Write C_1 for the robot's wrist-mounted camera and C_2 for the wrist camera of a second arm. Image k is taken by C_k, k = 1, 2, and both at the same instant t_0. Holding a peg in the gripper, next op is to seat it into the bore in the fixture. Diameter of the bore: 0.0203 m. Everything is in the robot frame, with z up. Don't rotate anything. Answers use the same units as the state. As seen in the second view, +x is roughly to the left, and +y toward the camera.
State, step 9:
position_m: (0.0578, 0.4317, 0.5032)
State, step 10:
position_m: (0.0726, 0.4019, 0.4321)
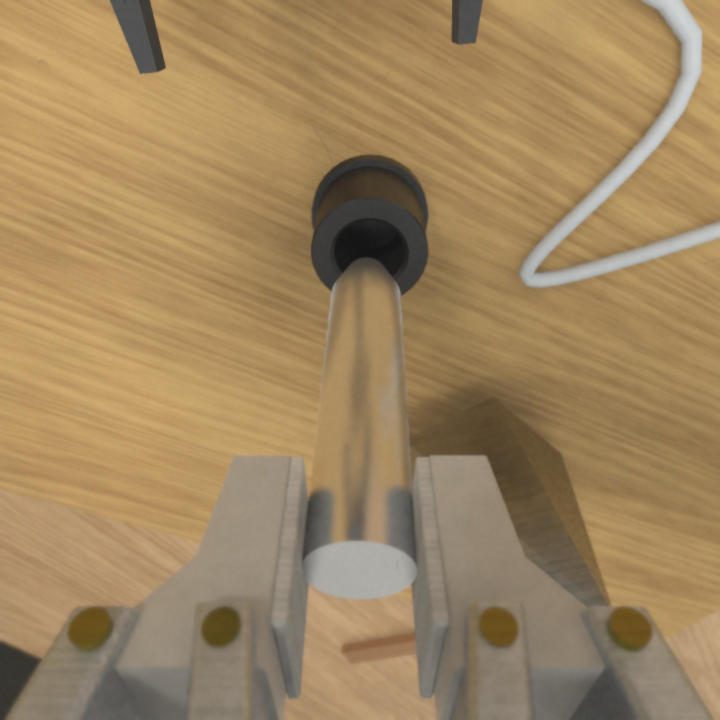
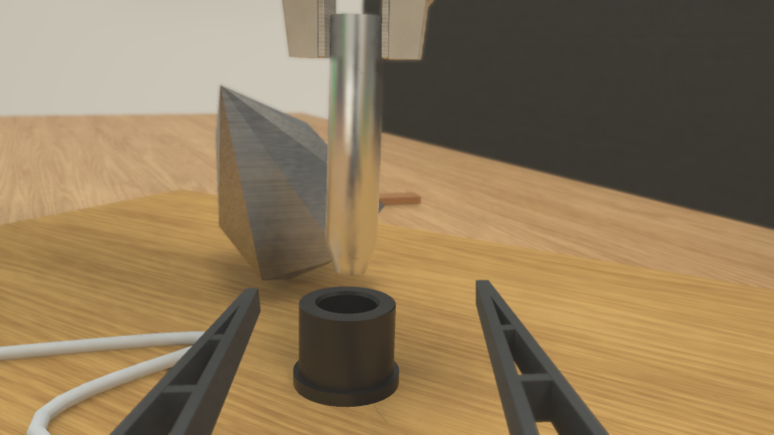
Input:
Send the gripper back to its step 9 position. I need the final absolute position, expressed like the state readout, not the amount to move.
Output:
(0.0578, 0.4317, 0.5032)
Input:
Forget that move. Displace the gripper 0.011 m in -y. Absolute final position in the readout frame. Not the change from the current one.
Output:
(0.0726, 0.3909, 0.4321)
